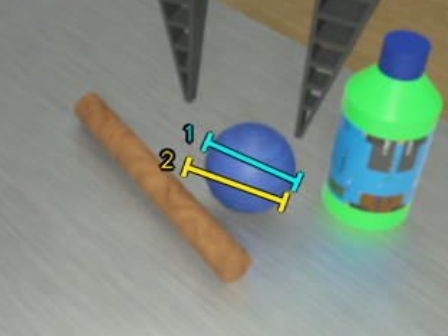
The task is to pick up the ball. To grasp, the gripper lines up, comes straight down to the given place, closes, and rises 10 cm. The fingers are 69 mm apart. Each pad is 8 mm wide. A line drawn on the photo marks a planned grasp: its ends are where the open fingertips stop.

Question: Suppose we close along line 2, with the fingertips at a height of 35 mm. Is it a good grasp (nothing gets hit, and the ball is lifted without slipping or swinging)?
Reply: No.
